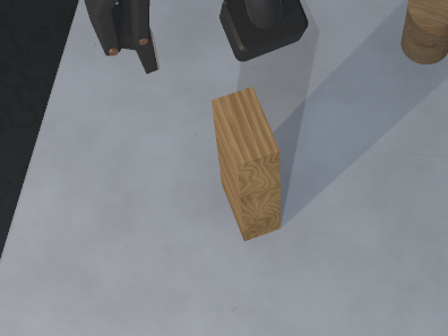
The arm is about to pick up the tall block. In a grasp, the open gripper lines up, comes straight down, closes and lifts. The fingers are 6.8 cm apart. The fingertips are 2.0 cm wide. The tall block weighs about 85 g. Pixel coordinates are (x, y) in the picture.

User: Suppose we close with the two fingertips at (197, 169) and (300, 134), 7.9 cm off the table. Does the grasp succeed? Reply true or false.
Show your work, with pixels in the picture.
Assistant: Way in: clear.
The fingers overlap it by 3.9 cm from their tips.
Width at the pads: 2.6 cm
Once gripped, the pads press on it head-on.
Weight: about 85 g
Center of mass: (248, 168), 0.2 cm horizontally from the middle of where it's gripped
The pads can hold that.
Answer: true
